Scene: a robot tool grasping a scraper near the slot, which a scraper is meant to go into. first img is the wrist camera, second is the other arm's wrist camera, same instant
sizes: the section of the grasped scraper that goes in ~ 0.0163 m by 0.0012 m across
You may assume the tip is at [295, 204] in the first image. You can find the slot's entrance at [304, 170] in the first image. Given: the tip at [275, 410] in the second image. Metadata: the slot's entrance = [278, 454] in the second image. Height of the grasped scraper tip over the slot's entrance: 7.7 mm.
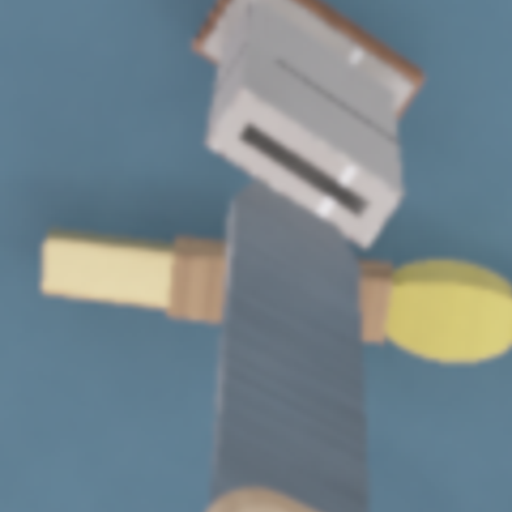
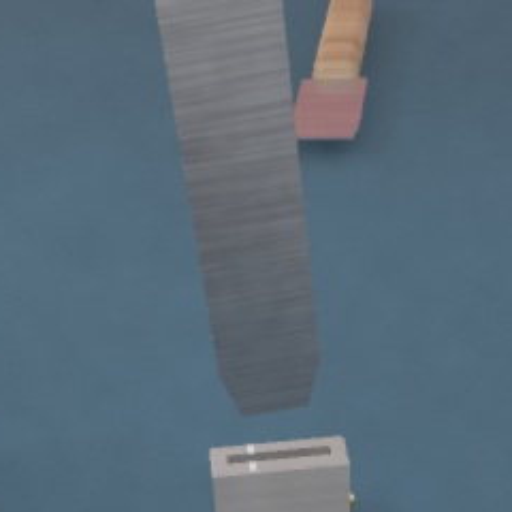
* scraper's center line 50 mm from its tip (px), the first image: [292, 427]
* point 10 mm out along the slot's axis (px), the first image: [303, 198]
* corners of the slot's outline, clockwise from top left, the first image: [248, 121], [371, 202], [359, 218], [237, 138]
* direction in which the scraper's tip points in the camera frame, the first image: [0.02, -0.65, 0.76]
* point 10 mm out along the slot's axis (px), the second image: [275, 404]
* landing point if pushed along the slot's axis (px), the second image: [277, 448]
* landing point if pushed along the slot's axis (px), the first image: [296, 182]

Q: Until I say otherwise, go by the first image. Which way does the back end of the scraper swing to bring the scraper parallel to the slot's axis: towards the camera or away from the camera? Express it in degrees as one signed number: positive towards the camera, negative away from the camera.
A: 6

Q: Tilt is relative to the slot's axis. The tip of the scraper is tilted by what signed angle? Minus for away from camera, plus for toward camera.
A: +6°

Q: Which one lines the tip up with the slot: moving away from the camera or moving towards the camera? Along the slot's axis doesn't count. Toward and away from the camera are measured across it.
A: towards

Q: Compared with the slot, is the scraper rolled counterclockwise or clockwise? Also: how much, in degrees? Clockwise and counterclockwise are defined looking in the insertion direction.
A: counterclockwise, 2°
